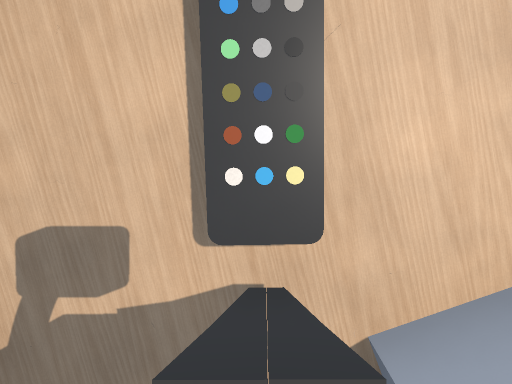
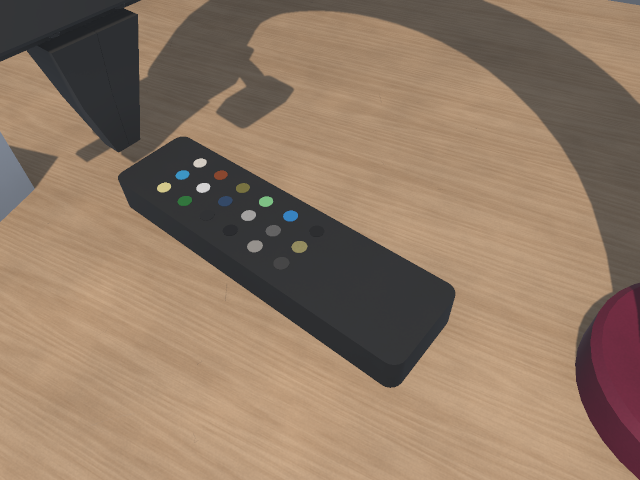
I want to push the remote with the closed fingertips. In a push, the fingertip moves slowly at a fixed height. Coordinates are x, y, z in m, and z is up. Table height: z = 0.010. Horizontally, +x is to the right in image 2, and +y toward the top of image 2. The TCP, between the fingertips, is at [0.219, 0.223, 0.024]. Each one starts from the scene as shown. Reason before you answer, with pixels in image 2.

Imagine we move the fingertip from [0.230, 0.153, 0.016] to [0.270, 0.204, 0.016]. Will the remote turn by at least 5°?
Center of mass: [269, 240]
Path: [116, 245] to [210, 174]
Looking along the push, its line passes 0.061 m left of the center of mass.
Pushing on the left turns it clockwise.
Answer: Yes.

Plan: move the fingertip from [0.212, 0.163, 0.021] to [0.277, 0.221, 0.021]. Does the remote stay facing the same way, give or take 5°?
Center of mass: [269, 240]
Path: [82, 223] to [227, 147]
Looking along the push, its line passes 0.071 m left of the center of mass.
Pushing on the left turns it clockwise.
Answer: No

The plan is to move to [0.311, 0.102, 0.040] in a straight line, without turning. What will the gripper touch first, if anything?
Path of the gripper's tip: [123, 143] to [269, 298]
Height above the table: 0.014 m to 0.030 m
After 0.021 m, a finger hits the remote at [154, 152].
Answer: The remote
